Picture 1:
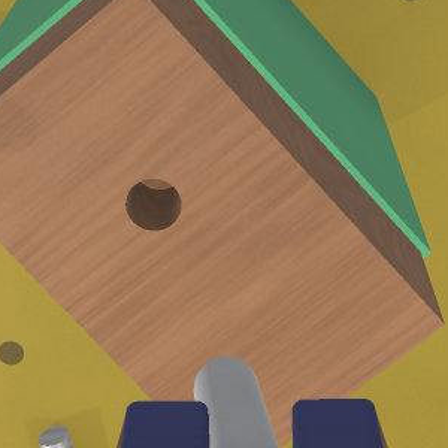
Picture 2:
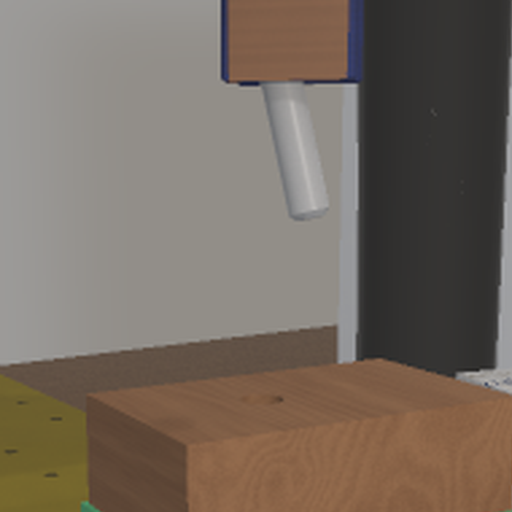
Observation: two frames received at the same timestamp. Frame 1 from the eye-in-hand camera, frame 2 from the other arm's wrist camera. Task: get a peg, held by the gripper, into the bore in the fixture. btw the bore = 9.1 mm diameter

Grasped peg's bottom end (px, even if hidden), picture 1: (225, 385)
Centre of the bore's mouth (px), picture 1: (153, 204)
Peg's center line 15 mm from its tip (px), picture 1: (236, 433)
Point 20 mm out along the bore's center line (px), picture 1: (144, 267)
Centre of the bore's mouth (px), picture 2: (261, 399)
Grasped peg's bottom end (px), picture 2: (310, 218)
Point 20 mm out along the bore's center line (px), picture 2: (262, 303)
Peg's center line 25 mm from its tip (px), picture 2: (285, 99)
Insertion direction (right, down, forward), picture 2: [0.02, 0.98, 0.21]
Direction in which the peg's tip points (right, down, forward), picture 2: [0.21, 0.98, 0.05]
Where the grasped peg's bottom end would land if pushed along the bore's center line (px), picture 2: (307, 388)
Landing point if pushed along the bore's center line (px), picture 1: (226, 251)
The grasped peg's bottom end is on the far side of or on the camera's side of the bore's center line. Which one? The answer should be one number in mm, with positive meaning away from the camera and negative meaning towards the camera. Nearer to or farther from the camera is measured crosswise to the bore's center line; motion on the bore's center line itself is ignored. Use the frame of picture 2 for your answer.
10.5
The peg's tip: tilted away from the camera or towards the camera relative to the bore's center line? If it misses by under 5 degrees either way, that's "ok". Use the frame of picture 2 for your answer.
Towards
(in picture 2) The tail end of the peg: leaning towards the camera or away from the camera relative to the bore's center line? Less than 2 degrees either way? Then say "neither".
Away
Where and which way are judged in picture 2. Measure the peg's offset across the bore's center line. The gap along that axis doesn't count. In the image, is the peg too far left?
No
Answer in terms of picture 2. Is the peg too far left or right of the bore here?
right
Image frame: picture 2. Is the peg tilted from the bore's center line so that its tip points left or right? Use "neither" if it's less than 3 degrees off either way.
Right
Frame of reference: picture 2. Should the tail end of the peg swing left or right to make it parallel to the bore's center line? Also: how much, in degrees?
Right, 12 degrees
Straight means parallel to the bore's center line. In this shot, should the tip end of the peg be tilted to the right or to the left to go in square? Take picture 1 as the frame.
It should be tilted to the right.
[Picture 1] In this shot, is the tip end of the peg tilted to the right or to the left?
It's tilted to the left.
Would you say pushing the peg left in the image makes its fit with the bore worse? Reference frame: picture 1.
No
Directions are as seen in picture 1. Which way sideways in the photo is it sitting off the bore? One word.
right
